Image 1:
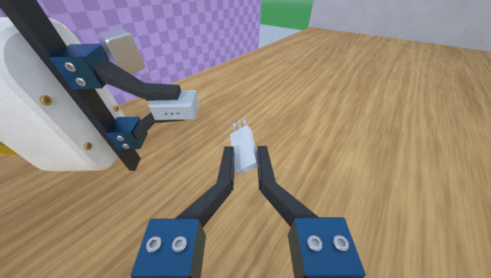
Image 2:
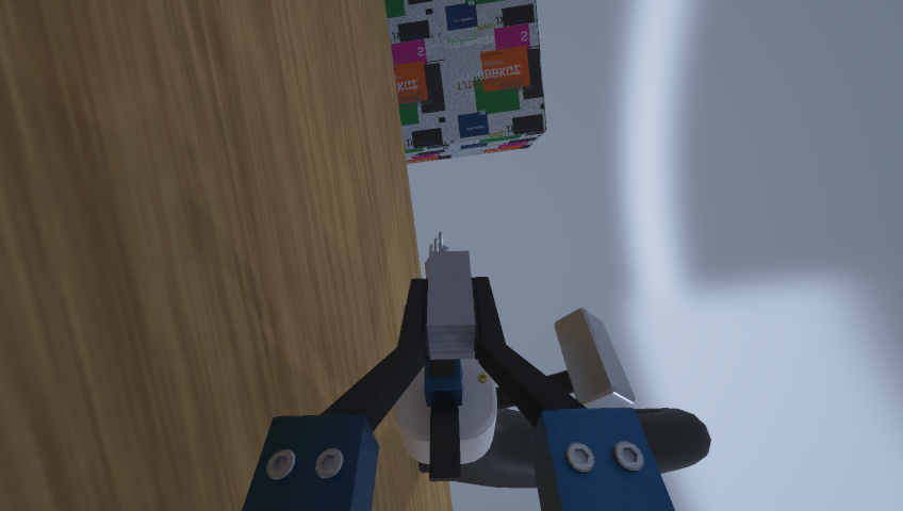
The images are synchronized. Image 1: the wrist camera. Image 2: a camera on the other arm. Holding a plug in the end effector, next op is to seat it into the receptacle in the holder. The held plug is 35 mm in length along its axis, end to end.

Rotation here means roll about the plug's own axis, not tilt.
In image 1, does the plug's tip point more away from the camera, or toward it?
away
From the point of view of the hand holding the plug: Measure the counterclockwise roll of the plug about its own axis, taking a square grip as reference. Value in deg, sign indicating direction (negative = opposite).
29
